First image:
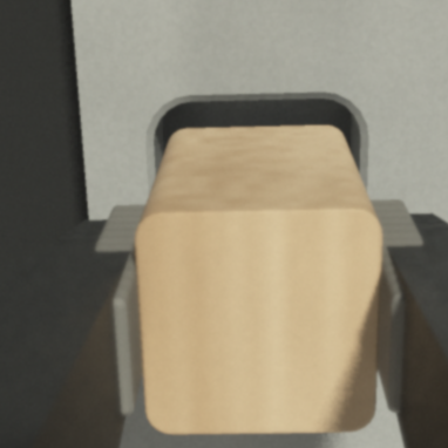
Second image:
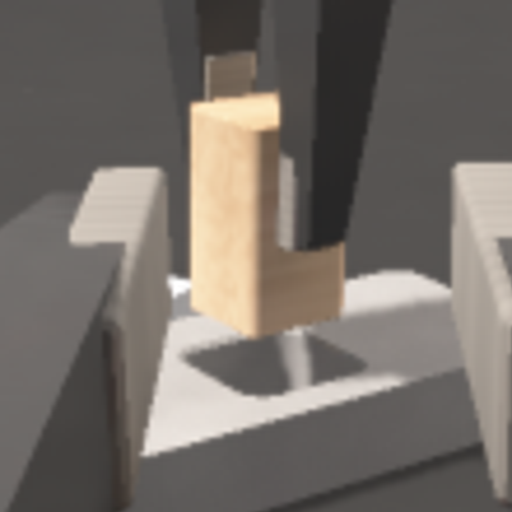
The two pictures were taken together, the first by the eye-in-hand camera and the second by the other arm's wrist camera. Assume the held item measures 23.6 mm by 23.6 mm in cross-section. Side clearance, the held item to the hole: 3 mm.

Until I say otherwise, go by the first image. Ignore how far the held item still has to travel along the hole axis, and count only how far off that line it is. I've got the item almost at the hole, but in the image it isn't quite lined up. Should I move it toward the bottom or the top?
bottom

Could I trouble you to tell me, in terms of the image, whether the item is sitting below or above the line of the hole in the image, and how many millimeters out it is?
Above, 1.7 mm
